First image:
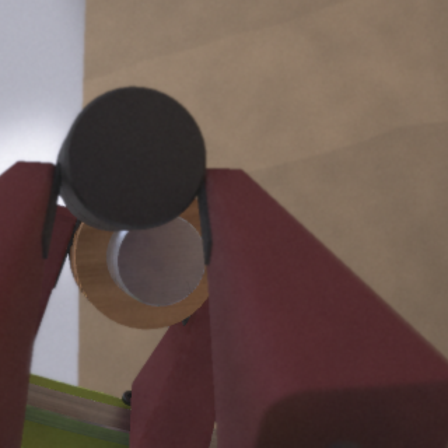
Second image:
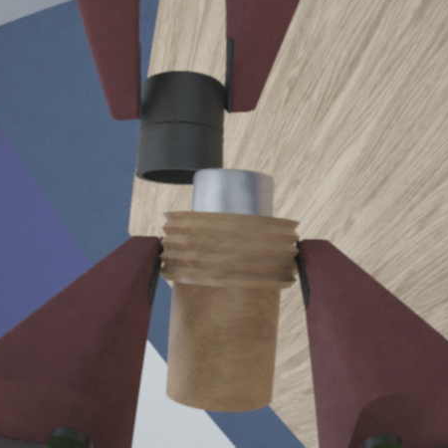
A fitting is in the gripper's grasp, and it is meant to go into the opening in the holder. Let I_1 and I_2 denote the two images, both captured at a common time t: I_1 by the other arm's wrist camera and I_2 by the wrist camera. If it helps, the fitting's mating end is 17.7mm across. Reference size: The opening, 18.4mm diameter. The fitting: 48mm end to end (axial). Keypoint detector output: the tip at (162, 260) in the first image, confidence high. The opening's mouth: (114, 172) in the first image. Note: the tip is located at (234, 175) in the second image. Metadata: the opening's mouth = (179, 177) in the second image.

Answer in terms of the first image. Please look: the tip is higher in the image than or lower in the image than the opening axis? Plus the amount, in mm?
16.1 mm lower

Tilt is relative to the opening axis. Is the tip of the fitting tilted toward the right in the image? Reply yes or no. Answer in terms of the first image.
yes

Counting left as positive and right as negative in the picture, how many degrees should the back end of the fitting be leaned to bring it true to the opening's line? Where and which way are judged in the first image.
-2°

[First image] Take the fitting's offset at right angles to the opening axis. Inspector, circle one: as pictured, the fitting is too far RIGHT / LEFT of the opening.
Right

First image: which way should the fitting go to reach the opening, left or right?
left

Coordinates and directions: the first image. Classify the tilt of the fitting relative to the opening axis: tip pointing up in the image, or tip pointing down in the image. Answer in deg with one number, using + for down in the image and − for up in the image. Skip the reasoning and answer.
3

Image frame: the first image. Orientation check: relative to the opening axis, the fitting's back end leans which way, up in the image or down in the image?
up

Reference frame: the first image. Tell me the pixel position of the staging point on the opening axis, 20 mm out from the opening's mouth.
(100, 181)

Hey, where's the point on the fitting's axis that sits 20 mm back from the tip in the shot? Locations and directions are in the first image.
(138, 252)

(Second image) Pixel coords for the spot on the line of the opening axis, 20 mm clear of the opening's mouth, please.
(176, 258)

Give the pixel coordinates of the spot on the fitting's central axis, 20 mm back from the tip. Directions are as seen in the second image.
(228, 267)

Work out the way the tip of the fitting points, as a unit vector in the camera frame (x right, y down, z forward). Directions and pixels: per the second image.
[0.07, -0.99, 0.12]

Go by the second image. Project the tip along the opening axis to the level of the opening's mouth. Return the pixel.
(234, 166)

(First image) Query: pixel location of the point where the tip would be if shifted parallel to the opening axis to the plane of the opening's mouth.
(164, 260)
